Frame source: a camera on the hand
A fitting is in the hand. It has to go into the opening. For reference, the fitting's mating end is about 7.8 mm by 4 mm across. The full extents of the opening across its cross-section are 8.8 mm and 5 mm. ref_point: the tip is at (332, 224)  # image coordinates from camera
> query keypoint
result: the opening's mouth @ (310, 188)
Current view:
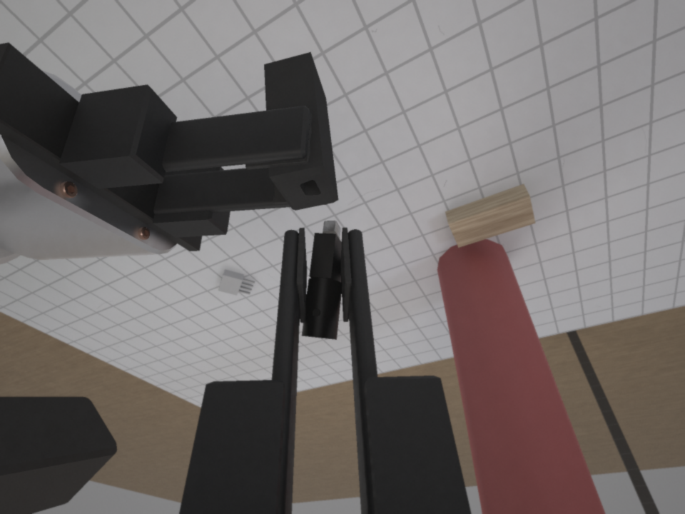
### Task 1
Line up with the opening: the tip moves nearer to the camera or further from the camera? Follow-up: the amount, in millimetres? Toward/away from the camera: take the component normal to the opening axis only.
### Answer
nearer, 0.5 mm
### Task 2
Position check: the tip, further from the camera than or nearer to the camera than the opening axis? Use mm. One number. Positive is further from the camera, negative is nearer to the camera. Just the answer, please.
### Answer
+0.5
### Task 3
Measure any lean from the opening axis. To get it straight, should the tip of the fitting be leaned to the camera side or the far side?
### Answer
Lean it 9° to the far side.
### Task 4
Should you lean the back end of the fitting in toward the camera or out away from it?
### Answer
toward
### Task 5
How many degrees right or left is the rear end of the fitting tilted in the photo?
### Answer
12° left.
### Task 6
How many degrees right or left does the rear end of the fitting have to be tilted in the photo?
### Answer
12° right.
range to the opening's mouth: 11.9 cm
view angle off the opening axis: 58°
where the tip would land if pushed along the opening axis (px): (328, 187)
